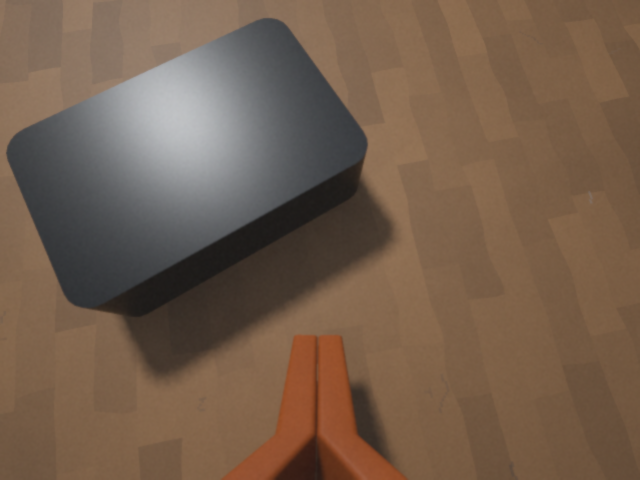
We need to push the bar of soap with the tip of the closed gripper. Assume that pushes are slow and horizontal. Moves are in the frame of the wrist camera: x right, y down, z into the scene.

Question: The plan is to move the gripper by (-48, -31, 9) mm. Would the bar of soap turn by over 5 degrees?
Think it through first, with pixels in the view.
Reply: The push goes from (317, 363) to (153, 246).
In the view, it goes mostly left.
The center of mass is at (202, 167). Projected to the push's height, it's at (204, 171).
The push's line passes below the center of mass.
Pushing left, below the center of mass, turns it clockwise.
Answer: Yes

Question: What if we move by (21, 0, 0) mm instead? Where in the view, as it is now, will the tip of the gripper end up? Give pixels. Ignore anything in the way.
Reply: (396, 363)

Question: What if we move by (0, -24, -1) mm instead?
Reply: (317, 273)

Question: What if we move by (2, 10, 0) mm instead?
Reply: (324, 401)
